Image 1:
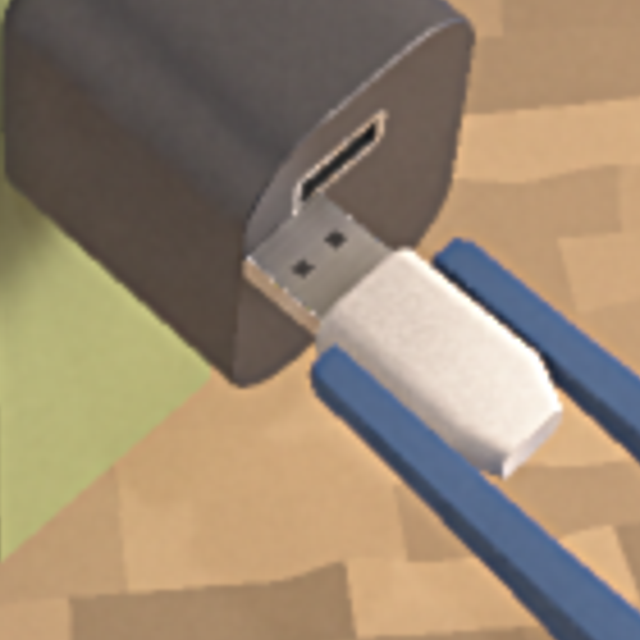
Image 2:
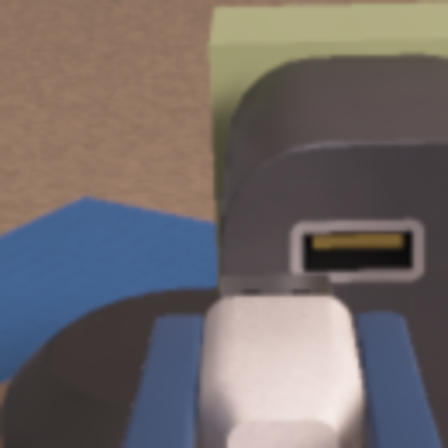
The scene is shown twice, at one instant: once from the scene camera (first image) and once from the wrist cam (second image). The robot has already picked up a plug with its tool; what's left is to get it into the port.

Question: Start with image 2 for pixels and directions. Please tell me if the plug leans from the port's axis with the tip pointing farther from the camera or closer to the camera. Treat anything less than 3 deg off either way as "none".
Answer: none
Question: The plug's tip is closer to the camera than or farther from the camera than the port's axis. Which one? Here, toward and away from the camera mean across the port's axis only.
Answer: Farther
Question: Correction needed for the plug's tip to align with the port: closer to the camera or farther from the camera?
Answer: Closer
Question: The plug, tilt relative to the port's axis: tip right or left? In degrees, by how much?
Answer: Left, 1 deg
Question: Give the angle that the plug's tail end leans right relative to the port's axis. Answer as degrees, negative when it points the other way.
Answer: +1
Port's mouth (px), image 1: (338, 161)
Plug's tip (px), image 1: (281, 233)
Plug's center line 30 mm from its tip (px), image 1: (480, 400)
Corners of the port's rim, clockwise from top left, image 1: (301, 184), (378, 117), (375, 139), (299, 205)
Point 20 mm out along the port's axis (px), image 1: (469, 275)
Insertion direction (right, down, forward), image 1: [-0.70, -0.63, 0.34]
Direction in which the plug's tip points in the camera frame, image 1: [-0.71, -0.60, 0.36]
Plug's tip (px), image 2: (275, 293)
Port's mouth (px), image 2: (357, 251)
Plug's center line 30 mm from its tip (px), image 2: (281, 412)
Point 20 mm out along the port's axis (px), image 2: (368, 326)
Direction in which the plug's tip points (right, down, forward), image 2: [0.00, -0.25, 0.97]
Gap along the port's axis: 0 mm
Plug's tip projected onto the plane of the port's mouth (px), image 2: (275, 292)
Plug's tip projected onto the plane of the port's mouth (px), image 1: (279, 231)
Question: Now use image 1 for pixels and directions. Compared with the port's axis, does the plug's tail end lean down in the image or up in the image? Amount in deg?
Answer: Up, 1 deg
